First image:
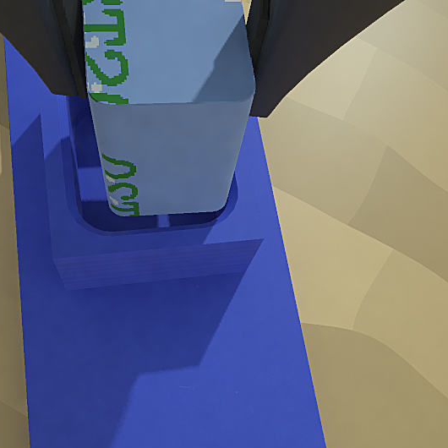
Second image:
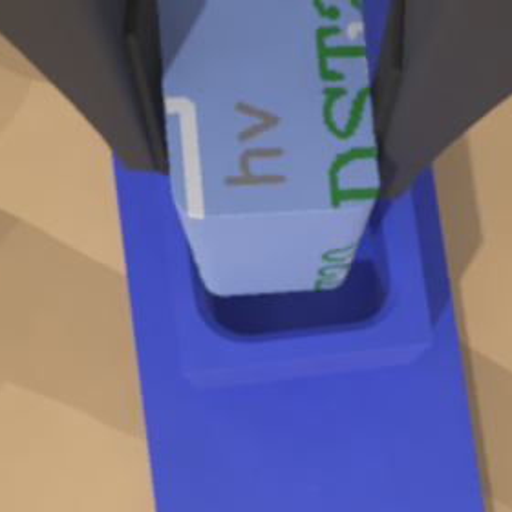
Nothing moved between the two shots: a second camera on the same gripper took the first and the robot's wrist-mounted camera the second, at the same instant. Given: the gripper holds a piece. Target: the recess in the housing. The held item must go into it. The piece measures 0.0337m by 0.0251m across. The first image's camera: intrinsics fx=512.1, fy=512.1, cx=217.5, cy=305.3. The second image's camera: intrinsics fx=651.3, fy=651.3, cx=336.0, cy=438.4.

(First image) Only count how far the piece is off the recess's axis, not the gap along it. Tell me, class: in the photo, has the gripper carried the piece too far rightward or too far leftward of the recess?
It has carried it too far rightward.
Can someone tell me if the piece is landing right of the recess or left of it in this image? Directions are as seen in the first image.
It's landing right of it.
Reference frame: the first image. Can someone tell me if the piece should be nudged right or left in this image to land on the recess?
It should be nudged left.
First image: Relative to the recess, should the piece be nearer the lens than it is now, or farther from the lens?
Farther
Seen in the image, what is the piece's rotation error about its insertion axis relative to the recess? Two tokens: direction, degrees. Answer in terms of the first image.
clockwise 3
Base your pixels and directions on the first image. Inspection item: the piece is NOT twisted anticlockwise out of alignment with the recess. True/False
True
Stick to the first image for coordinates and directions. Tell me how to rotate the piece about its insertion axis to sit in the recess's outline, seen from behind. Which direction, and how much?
Counterclockwise, 3 degrees
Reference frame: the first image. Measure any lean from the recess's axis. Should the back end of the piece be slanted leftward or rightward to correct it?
It should be slanted rightward.
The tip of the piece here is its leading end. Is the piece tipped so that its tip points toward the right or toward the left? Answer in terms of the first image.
Its tip points toward the right.
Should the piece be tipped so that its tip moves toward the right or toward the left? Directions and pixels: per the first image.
Its tip should move toward the left.
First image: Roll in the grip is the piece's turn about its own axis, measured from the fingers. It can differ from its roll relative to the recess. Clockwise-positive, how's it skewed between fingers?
-9°
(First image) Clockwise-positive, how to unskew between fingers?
+9°
